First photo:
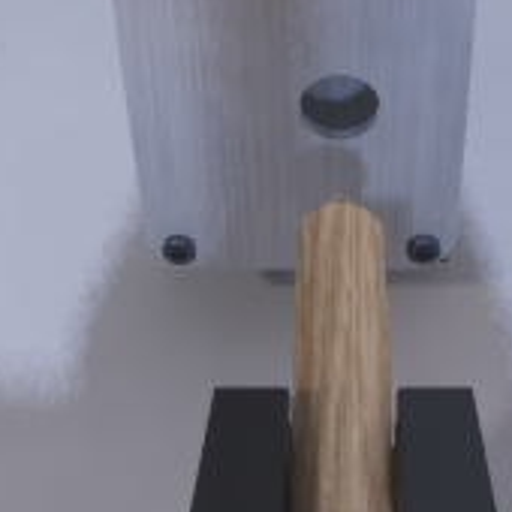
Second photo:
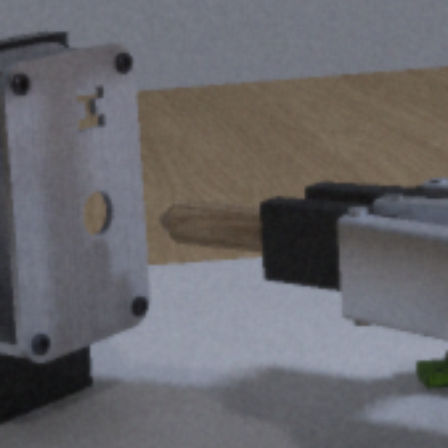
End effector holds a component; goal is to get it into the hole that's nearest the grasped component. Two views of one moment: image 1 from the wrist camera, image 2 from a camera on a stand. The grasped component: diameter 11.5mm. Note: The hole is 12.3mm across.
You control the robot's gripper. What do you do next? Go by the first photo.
It's lined up and straight, so slide it straight in.
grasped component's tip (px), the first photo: (339, 201)
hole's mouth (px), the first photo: (339, 107)
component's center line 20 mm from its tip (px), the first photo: (341, 307)
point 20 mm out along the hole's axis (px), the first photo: (339, 194)
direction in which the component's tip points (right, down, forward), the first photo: [-0.01, -0.67, 0.74]
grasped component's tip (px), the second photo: (161, 219)
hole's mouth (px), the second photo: (98, 213)
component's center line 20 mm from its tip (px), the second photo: (223, 225)
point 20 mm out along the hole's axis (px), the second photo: (156, 219)
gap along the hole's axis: 21.5 mm
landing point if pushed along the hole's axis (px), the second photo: (98, 213)
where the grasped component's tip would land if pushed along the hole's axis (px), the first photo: (339, 107)
